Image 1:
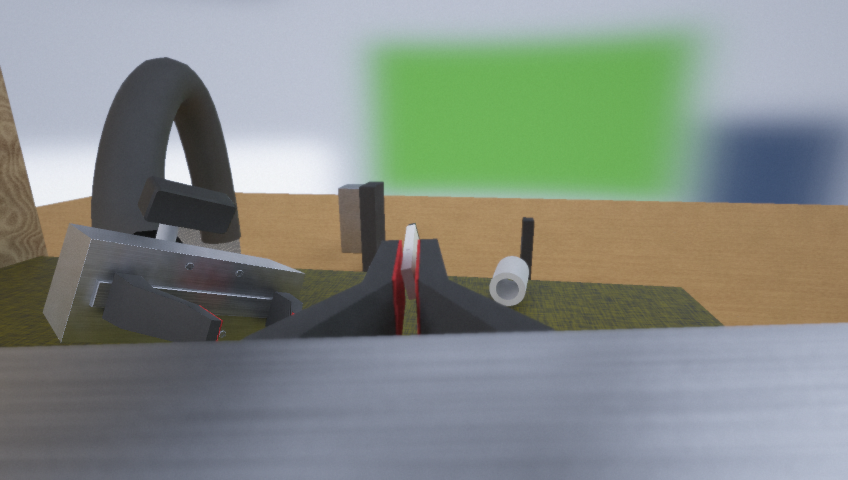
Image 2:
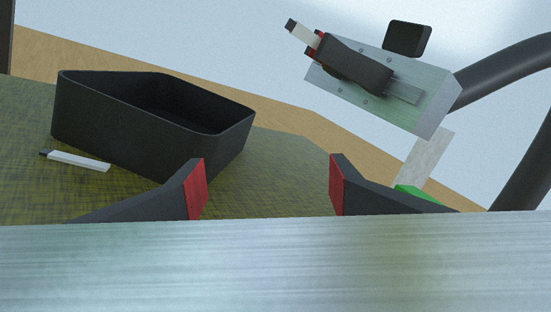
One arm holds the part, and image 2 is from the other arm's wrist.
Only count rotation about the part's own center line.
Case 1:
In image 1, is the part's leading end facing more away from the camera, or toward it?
away

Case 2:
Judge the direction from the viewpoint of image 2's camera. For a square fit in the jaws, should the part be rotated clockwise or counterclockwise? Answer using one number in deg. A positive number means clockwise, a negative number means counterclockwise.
-11

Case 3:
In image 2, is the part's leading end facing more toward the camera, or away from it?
toward

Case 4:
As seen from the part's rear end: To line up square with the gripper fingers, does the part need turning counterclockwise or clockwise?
clockwise
